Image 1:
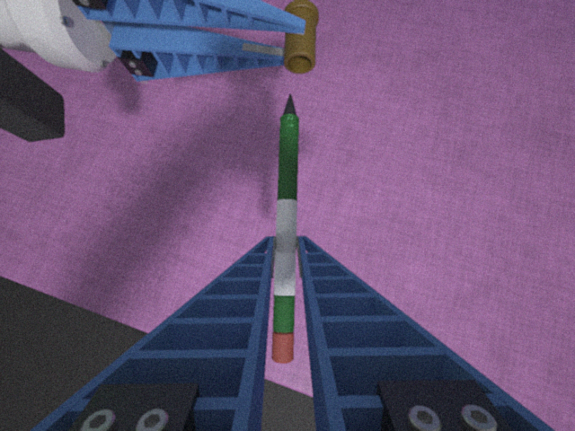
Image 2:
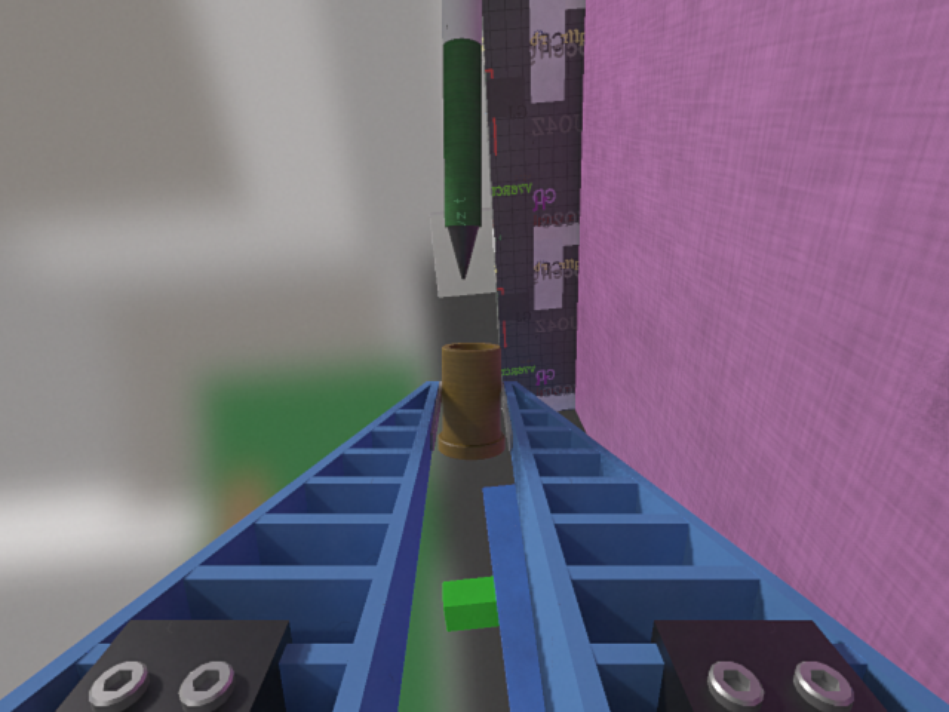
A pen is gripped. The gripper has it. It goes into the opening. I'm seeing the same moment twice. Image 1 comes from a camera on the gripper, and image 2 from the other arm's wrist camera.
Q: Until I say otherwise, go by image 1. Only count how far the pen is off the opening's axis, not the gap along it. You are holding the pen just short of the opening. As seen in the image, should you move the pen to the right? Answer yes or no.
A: Yes
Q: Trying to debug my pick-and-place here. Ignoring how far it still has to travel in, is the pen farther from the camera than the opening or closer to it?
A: Closer
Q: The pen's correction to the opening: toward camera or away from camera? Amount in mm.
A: Away from camera, 2.4 mm.
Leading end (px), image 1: (290, 94)
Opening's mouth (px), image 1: (299, 64)
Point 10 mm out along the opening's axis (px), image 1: (299, 79)
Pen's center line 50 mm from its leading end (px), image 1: (287, 179)
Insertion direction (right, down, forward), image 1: [0.03, -0.99, 0.16]
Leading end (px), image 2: (463, 279)
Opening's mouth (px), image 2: (471, 346)
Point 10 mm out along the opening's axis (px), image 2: (471, 314)
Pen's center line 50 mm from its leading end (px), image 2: (462, 94)
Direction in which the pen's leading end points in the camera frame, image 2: [0.00, 0.98, 0.18]
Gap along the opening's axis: 20.6 mm
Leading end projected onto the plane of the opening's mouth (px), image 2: (463, 349)
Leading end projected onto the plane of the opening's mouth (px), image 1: (291, 61)
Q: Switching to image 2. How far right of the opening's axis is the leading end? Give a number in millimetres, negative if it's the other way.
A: -2.4
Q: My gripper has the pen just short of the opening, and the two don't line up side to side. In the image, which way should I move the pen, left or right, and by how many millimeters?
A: Right, 2.4 mm
